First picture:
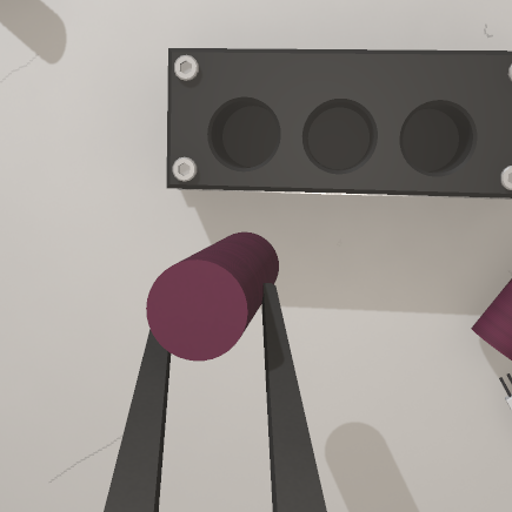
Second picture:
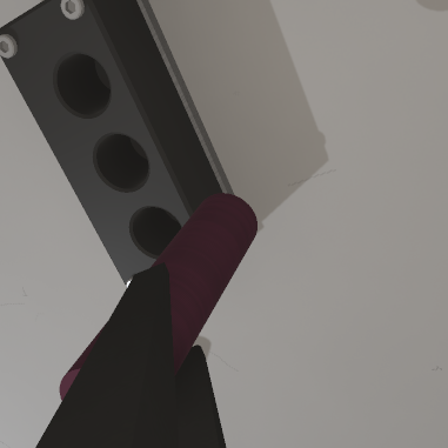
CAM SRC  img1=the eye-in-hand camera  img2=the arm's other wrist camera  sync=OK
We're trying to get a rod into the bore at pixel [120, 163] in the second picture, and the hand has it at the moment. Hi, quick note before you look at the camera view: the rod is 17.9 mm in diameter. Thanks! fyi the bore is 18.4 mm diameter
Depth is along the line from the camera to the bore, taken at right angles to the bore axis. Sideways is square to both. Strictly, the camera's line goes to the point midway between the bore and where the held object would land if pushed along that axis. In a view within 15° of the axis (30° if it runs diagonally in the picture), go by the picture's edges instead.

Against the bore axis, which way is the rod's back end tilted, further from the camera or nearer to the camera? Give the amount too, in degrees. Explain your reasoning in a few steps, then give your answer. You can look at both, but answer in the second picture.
If it were straight, the rod would be seen about 31° from end-on
It's seen about 33° from end-on
Its back end leans 33 - 31 = 2° further from the camera, so its tip points nearer to the camera
So: Further, 2°
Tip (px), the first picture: (244, 266)
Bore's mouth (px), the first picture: (339, 136)
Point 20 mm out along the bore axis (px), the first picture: (340, 134)
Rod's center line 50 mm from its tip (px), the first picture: (217, 291)
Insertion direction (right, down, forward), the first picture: [0.13, -0.16, 0.98]
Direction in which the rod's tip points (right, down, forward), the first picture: [0.14, -0.14, 0.98]
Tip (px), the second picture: (226, 222)
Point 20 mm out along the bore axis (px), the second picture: (91, 187)
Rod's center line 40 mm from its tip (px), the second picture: (173, 300)
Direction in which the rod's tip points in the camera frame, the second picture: [0.37, -0.53, 0.76]
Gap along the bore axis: 17.8 mm
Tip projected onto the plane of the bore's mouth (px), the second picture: (243, 197)
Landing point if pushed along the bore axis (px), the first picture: (251, 258)
